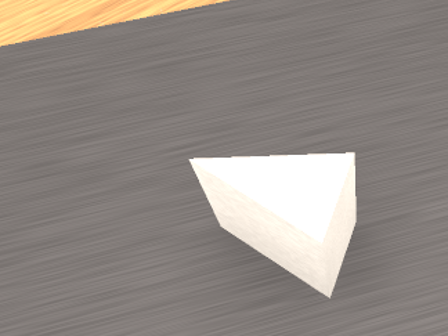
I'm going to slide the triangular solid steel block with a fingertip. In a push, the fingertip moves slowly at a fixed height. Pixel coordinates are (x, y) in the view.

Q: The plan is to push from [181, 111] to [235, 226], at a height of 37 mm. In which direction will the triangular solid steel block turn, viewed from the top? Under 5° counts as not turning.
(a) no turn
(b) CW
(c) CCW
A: c
